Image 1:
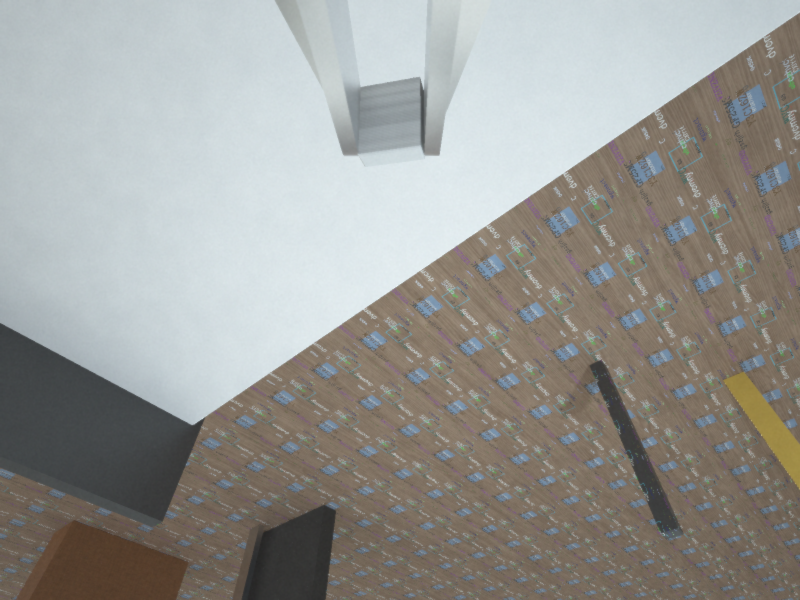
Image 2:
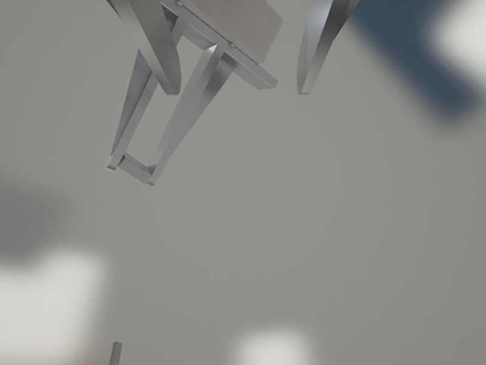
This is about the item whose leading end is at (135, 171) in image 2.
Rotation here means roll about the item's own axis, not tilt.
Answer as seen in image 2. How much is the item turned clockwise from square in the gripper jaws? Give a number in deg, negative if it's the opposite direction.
12

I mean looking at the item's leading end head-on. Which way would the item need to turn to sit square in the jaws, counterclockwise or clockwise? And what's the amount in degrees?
Counterclockwise, 12 deg
